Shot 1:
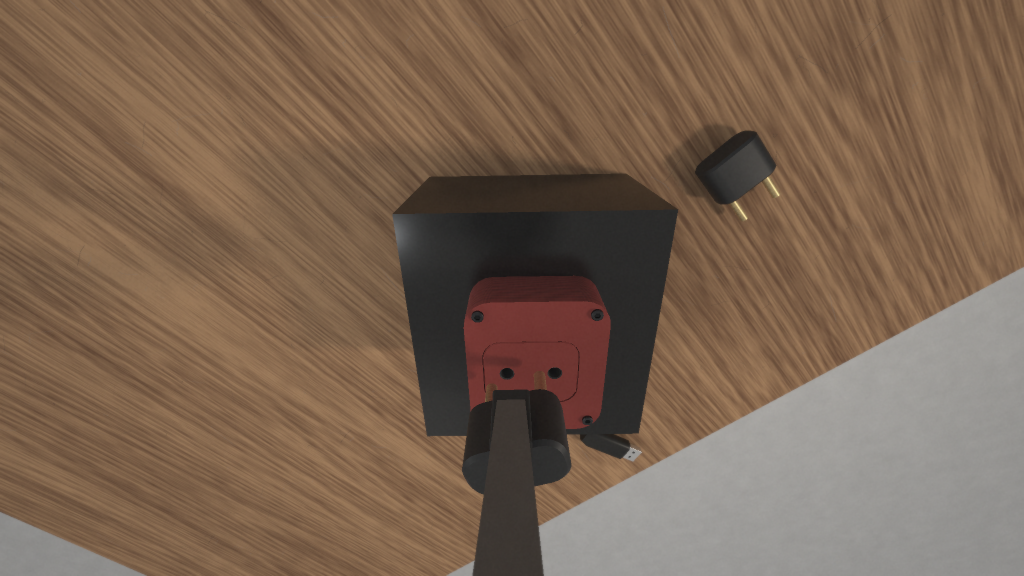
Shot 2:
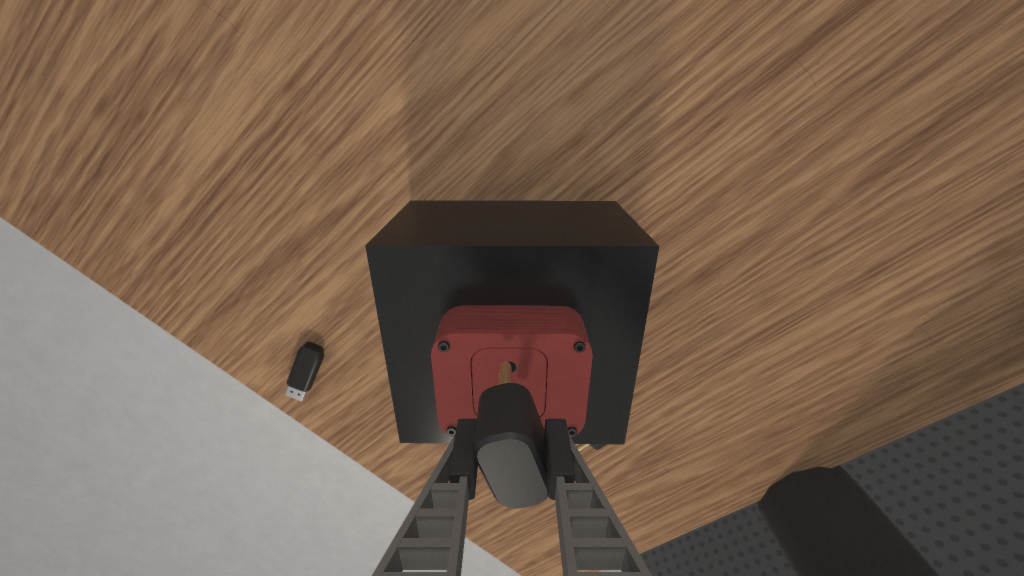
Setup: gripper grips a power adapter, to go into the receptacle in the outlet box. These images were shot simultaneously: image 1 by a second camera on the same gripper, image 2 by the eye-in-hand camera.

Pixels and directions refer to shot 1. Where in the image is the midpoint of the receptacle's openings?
(530, 373)
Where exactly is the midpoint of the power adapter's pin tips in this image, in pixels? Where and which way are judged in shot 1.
(515, 380)
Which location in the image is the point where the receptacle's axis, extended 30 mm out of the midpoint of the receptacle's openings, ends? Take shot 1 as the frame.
(534, 432)
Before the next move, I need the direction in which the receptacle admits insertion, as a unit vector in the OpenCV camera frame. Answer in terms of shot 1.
[0.00, -0.45, 0.90]
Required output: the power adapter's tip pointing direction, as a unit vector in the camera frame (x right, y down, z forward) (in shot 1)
[0.00, -0.44, 0.90]
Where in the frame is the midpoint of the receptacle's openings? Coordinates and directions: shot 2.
(509, 386)
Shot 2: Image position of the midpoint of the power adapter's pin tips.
(513, 384)
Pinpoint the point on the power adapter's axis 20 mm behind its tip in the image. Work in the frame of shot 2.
(513, 423)
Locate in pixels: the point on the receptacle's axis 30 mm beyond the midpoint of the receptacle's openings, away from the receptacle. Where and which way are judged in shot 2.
(508, 446)
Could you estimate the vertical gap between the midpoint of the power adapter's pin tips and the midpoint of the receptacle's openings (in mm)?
6.2
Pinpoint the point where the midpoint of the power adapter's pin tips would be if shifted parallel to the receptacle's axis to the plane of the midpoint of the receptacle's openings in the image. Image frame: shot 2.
(513, 374)
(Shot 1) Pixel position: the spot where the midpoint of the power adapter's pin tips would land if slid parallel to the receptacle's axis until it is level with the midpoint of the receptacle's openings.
(515, 370)
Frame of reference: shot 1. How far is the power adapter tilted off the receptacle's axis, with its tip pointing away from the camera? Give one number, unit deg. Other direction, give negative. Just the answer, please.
0
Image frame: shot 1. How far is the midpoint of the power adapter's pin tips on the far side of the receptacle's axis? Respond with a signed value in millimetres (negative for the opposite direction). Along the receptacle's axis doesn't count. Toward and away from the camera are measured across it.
-1.7
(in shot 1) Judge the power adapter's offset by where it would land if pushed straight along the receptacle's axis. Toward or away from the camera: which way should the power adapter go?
Away from the camera
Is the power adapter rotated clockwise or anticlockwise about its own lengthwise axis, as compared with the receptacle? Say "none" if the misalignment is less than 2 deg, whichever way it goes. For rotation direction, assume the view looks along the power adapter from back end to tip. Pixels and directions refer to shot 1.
anticlockwise
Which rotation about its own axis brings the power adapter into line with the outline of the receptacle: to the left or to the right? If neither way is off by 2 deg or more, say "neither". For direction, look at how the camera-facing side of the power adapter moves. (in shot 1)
right
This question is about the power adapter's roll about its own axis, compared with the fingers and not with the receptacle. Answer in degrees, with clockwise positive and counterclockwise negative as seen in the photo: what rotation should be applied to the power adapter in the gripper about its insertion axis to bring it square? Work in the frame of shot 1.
+17°
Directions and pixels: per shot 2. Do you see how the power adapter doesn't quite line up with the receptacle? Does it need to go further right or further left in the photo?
It needs to go further left.
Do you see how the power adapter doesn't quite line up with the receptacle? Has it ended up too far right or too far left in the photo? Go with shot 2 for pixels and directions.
It's ended up too far right.
